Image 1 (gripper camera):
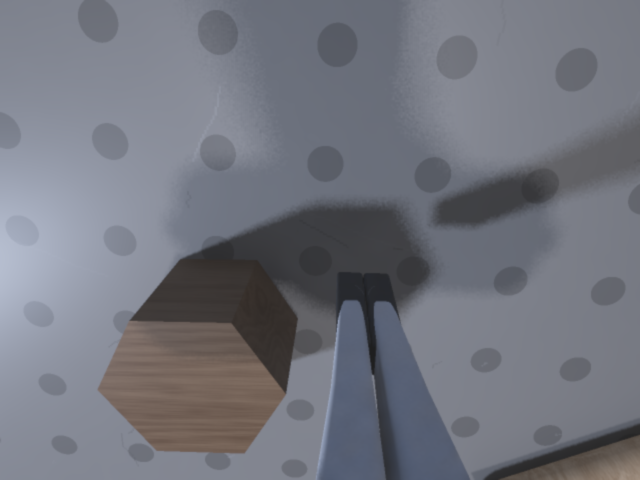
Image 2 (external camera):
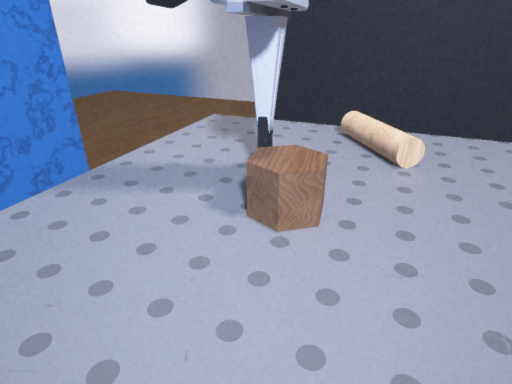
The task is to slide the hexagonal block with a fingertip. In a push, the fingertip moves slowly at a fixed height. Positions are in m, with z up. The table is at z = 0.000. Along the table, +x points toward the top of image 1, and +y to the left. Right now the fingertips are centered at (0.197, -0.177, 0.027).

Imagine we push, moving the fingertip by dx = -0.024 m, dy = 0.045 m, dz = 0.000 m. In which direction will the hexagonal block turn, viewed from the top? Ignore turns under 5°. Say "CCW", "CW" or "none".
none

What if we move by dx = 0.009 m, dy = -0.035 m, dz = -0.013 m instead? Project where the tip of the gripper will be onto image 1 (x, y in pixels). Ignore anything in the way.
(466, 244)

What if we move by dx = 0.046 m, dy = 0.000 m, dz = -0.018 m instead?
(364, 125)

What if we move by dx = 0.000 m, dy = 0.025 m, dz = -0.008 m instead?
(284, 272)

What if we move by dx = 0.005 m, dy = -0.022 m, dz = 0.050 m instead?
(491, 388)
